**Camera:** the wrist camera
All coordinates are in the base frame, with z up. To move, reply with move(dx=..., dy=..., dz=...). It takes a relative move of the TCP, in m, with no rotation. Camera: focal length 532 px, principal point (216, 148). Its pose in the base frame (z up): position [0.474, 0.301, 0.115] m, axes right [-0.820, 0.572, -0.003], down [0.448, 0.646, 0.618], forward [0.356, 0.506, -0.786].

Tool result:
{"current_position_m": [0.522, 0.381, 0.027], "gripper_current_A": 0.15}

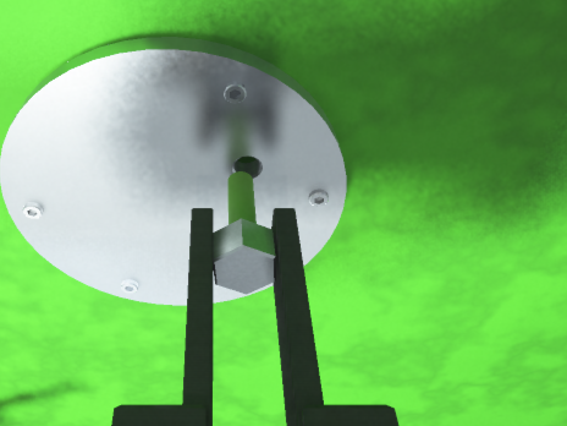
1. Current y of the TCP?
0.381
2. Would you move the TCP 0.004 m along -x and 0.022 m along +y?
move(dx=-0.004, dy=0.022, dz=0.000)
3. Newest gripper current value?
0.15 A
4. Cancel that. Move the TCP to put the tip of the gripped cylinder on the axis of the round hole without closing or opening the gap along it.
move(dx=-0.003, dy=-0.001, dz=0.000)
